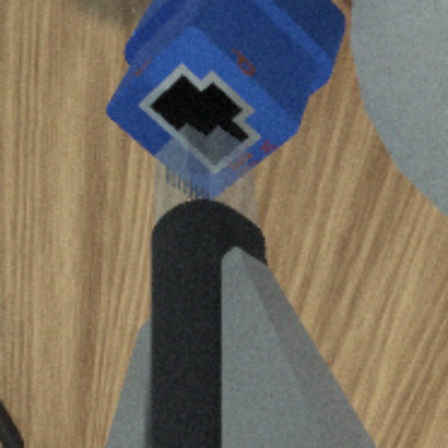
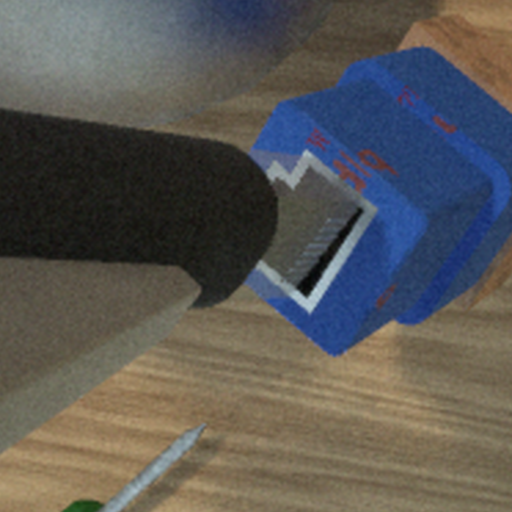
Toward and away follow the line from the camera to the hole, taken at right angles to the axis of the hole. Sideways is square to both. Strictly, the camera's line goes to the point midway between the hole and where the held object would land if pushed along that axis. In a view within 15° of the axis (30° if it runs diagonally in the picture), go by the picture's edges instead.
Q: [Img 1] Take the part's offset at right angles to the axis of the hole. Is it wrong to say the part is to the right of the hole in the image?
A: No
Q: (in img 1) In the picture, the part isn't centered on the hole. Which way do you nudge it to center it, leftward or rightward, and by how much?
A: Leftward, 2.7 mm
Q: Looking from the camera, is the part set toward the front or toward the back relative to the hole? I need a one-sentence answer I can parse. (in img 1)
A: It is set toward the back.
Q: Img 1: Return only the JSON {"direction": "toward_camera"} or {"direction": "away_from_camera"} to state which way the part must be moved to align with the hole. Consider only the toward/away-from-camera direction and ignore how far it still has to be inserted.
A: {"direction": "toward_camera"}
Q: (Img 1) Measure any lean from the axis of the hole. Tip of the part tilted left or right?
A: Left
